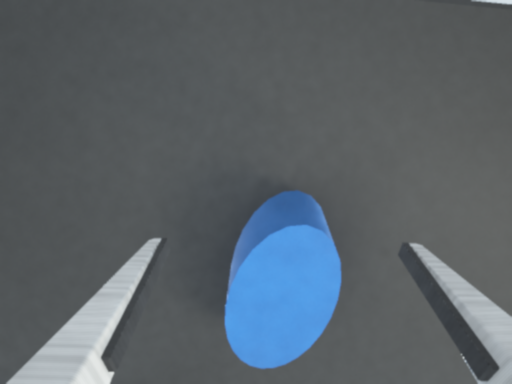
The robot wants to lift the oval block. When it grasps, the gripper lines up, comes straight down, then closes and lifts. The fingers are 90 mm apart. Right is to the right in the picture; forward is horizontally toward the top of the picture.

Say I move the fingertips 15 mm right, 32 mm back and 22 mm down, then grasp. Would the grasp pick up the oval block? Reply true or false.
true

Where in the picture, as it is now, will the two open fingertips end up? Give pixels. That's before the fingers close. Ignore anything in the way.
(219, 262) and (391, 265)

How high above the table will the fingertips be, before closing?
24 mm

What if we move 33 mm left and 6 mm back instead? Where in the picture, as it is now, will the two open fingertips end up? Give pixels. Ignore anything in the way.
(90, 254) and (312, 258)

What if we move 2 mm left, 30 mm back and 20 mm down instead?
(186, 262) and (361, 265)
